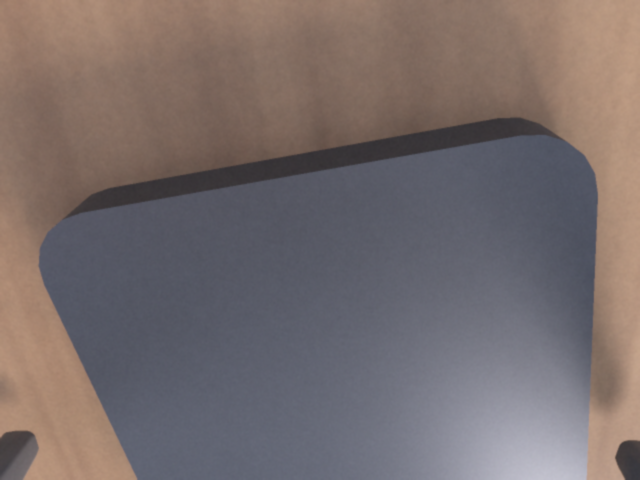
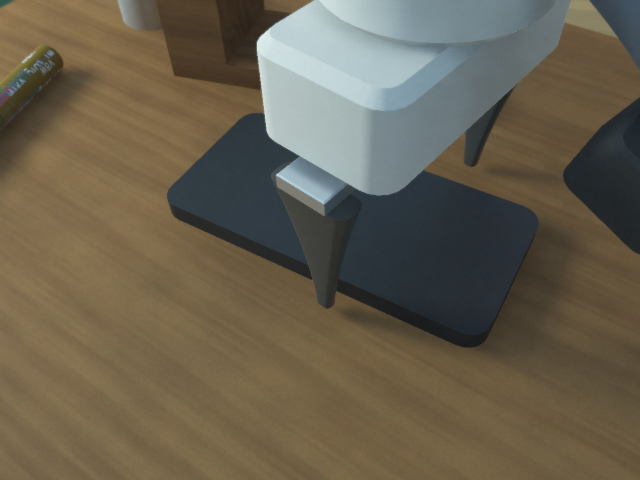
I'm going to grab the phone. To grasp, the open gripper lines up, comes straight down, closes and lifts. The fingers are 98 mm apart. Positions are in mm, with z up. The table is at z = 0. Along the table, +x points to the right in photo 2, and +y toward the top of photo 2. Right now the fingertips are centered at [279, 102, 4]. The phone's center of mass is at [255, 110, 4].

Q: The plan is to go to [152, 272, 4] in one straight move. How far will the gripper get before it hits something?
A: About 18 mm
